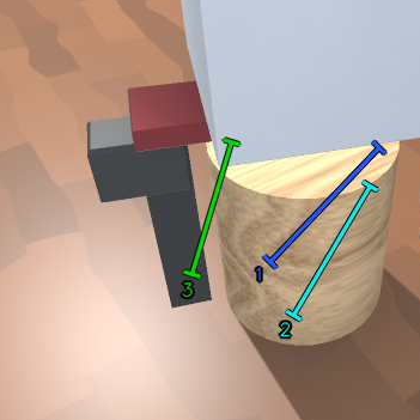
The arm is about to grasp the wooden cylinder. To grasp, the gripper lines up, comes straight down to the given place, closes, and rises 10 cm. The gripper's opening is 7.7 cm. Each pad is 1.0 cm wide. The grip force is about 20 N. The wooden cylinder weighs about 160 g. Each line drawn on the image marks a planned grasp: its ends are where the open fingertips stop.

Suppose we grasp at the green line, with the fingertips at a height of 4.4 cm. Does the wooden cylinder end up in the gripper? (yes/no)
no
